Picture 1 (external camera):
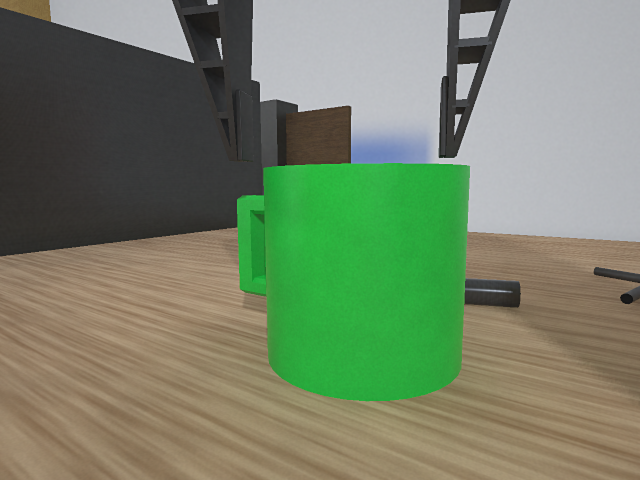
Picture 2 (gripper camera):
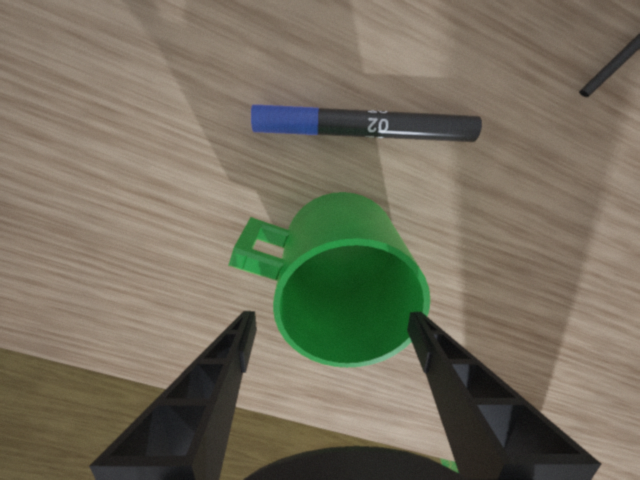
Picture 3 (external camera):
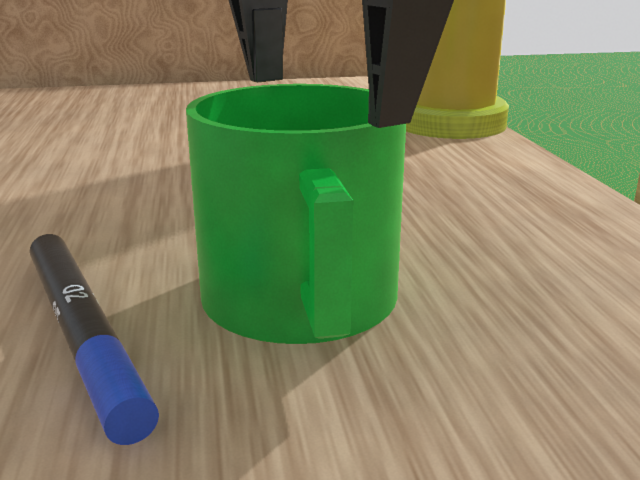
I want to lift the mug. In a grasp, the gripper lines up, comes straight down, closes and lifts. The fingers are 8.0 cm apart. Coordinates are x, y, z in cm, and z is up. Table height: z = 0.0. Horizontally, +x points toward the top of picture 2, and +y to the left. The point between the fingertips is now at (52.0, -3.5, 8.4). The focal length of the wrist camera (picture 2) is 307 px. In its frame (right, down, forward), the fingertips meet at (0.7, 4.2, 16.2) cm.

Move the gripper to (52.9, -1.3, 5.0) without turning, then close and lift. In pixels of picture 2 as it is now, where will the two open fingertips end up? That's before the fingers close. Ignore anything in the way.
(229, 273) and (359, 274)

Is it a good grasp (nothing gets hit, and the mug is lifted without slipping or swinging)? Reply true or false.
true

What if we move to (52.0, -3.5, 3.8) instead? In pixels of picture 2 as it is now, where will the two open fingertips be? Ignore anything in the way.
(268, 274) and (389, 275)

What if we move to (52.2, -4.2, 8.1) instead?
(270, 313) and (419, 314)

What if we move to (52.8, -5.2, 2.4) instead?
(295, 254) and (410, 255)

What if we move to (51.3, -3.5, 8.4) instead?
(257, 330) and (406, 331)
